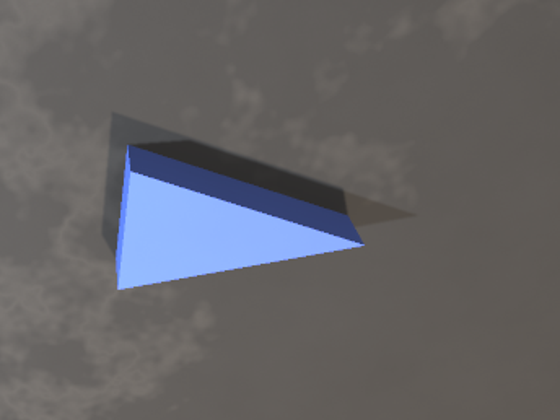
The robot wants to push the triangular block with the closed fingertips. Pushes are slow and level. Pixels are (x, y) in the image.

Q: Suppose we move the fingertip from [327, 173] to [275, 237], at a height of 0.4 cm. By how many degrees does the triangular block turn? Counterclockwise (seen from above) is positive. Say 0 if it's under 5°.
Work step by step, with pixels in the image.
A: In the image, it goes mostly down.
The center of mass is at [200, 222]. Projected to the push's height, it's at [198, 213].
The push's line passes right of the center of mass.
Pushing down, right of the center of mass, turns it clockwise.
Answer: -27
